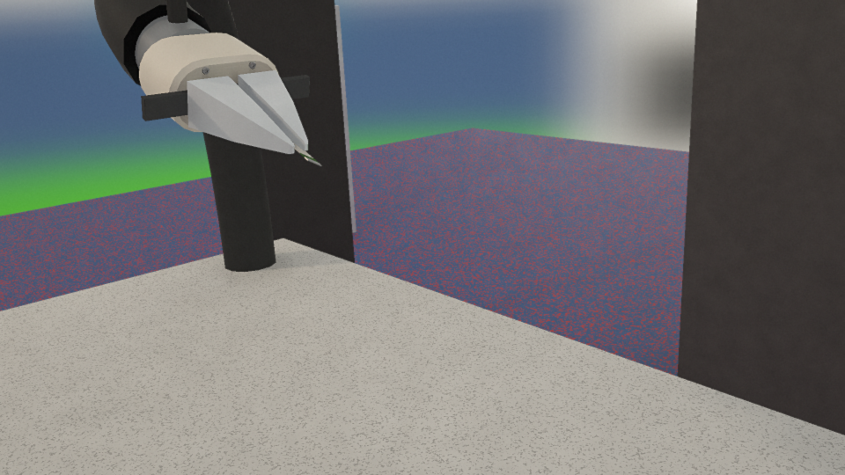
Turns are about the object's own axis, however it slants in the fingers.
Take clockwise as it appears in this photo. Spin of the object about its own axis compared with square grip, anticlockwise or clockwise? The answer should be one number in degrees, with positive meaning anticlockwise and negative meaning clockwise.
-30
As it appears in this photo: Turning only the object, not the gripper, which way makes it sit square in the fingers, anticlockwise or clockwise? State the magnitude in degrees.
anticlockwise, 30°
